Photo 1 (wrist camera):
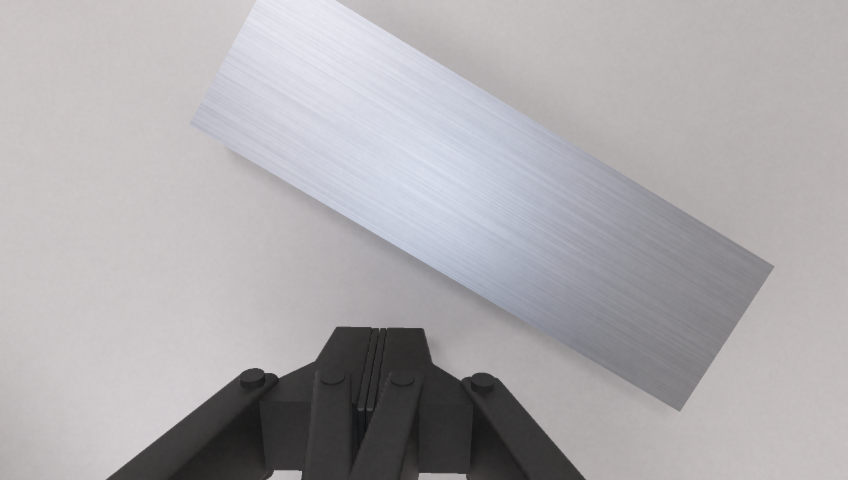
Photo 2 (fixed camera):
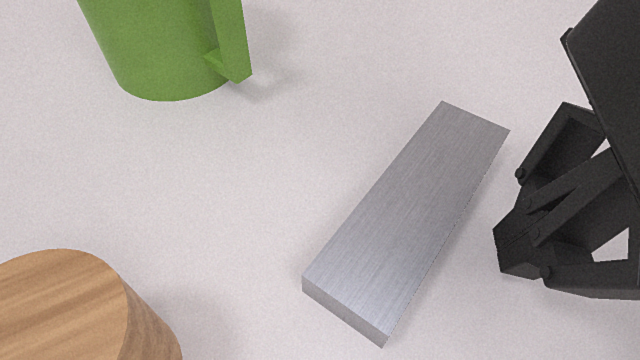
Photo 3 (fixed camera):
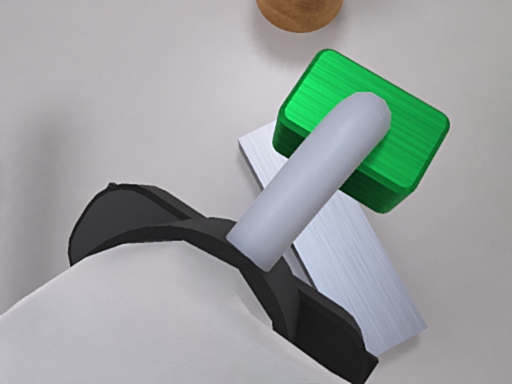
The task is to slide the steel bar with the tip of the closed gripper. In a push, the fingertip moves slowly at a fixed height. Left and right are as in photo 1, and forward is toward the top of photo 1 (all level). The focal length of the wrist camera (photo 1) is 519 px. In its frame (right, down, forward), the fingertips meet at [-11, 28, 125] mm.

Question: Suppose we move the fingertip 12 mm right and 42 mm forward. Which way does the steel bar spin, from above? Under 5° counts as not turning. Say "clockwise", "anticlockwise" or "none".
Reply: clockwise

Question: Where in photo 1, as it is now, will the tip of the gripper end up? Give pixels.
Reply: [431, 182]

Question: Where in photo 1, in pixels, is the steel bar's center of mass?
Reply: [480, 196]

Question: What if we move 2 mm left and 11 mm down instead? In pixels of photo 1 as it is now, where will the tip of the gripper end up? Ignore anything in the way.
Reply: [375, 343]
